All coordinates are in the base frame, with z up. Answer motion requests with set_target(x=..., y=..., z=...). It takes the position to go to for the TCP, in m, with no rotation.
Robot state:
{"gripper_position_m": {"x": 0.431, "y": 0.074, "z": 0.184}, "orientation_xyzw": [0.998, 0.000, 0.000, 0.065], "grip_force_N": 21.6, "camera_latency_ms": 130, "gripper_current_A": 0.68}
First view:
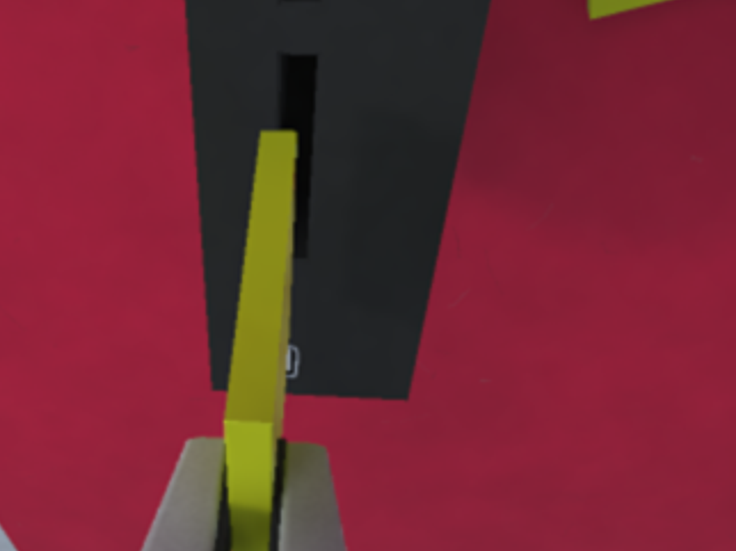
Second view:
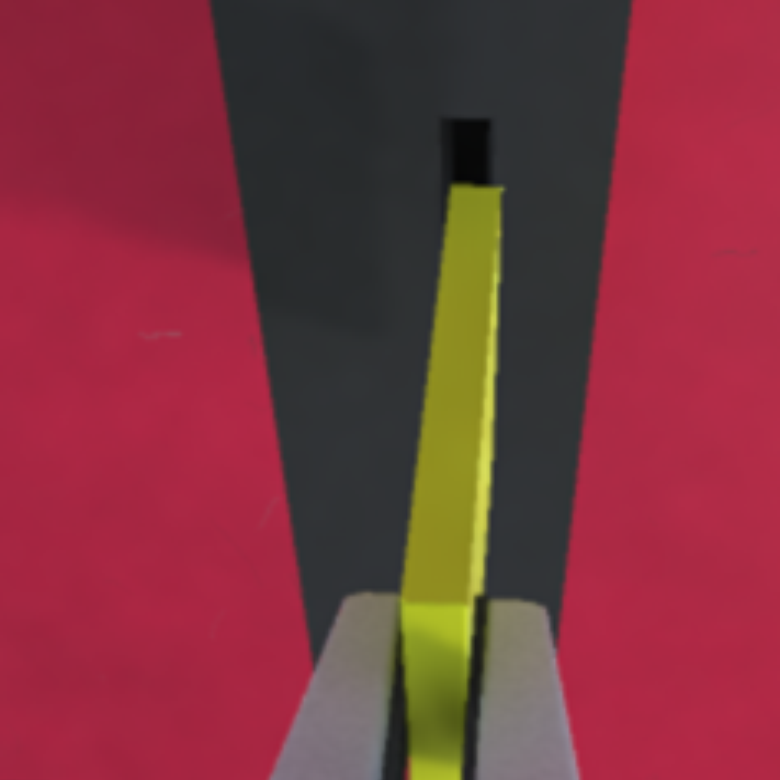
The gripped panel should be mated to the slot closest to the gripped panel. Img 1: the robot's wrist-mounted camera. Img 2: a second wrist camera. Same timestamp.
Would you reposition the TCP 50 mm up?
set_target(x=0.431, y=0.074, z=0.234)
